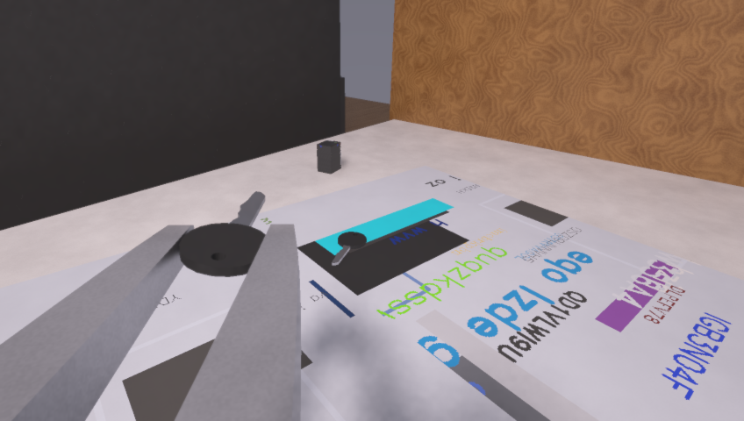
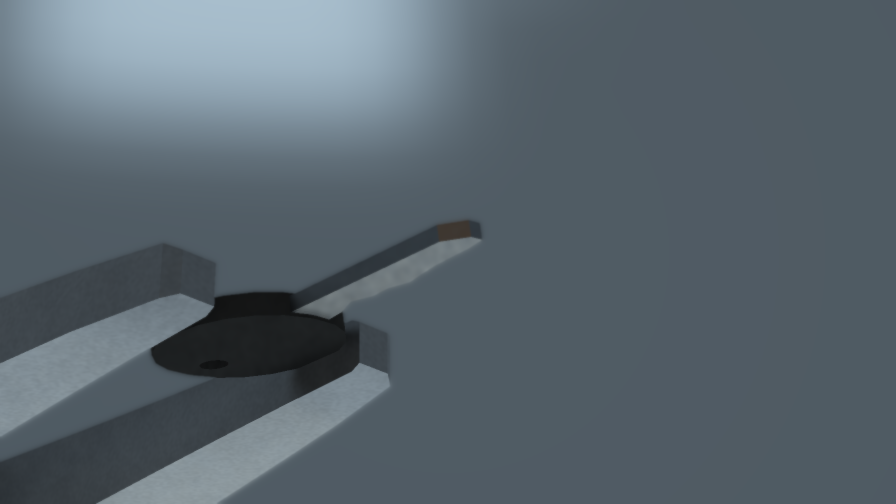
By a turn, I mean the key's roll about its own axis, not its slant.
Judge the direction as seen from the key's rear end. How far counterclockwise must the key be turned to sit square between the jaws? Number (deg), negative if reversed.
10
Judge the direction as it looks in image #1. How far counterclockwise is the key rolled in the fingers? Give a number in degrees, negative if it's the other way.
-10
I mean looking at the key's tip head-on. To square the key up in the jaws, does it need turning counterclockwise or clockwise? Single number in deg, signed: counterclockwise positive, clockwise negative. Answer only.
-10
